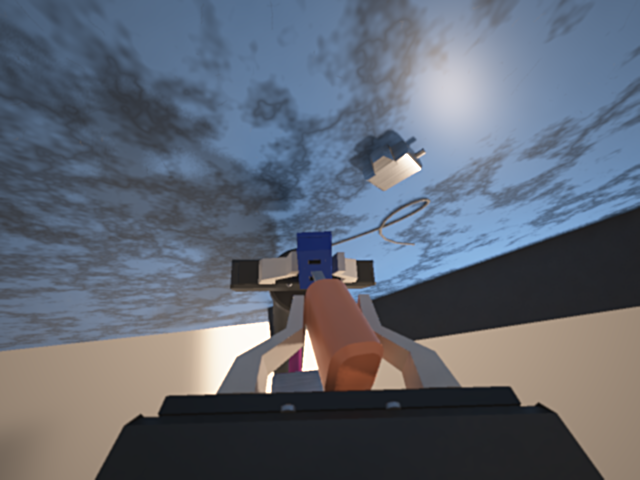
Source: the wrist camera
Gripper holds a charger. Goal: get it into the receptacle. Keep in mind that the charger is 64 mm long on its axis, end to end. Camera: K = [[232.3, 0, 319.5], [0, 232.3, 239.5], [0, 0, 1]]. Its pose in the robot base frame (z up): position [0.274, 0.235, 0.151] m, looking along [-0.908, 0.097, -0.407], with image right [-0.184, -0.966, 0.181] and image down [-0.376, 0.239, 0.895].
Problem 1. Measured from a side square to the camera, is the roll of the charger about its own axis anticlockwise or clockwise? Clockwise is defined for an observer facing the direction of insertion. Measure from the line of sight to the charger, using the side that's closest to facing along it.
Clockwise

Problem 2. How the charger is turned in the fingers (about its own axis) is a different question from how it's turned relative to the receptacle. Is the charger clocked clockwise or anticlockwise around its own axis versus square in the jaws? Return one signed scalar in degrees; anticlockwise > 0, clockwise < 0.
-8

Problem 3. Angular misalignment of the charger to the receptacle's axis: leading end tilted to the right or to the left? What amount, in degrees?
Left, 14°

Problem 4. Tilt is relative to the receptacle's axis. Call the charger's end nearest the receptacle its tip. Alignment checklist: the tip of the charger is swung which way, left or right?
left

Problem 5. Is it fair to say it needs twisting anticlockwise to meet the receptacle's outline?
Yes

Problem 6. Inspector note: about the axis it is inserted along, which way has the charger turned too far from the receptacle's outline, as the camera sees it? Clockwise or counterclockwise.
clockwise

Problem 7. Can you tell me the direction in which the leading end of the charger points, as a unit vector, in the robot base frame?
[-0.59, 0.24, -0.77]

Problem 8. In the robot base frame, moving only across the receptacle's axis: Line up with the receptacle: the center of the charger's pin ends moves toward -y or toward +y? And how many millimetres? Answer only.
0 mm

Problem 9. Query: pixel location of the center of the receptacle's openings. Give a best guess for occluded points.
x=315, y=270

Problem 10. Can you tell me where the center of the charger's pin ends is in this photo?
x=315, y=280

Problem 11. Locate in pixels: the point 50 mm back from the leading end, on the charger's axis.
x=343, y=347

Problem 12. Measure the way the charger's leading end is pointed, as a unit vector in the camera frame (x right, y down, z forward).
[-0.26, -0.41, 0.87]

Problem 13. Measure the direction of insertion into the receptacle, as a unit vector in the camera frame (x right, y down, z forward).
[-0.02, -0.43, 0.90]

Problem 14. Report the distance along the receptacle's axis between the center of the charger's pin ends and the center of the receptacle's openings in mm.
12 mm

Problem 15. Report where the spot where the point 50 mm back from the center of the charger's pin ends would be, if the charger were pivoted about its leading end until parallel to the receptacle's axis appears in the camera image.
x=314, y=351

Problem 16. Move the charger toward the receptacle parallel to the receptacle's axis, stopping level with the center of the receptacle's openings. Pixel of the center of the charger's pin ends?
x=315, y=270
